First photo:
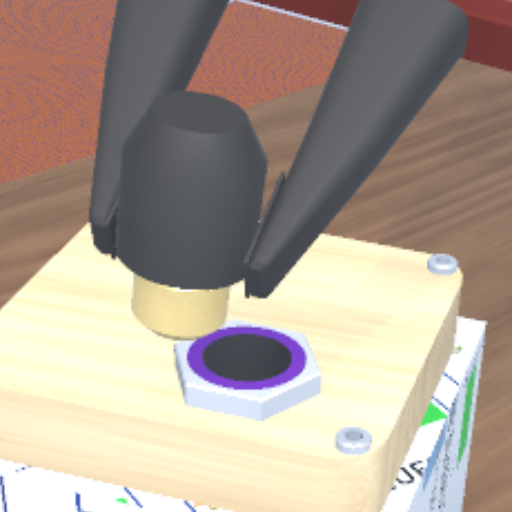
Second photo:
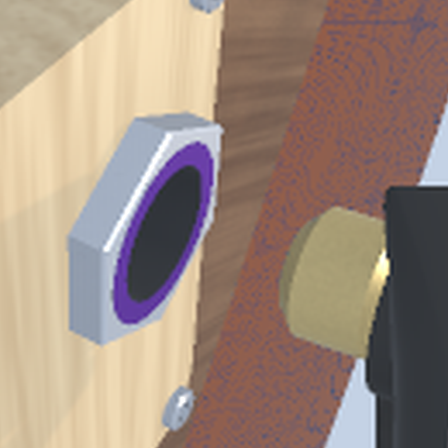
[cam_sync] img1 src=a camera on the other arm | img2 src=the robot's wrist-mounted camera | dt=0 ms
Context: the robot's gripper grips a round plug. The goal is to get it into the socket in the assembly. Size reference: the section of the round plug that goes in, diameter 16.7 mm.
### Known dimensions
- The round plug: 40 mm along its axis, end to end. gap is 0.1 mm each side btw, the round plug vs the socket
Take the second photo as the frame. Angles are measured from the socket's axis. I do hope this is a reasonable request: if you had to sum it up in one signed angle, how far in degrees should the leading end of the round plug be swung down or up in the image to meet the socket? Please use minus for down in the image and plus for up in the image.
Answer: +4°
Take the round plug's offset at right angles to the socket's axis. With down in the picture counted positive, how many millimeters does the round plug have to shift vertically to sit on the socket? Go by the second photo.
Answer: 2.8 mm
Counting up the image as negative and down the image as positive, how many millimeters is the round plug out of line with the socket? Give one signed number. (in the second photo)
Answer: -2.8 mm
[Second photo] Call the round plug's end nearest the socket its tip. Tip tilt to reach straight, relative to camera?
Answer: 5° toward the camera.
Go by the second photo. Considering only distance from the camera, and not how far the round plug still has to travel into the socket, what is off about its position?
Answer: It is too far from the camera
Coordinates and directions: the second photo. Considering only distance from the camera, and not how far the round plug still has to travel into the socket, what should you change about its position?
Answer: Move it closer to the camera
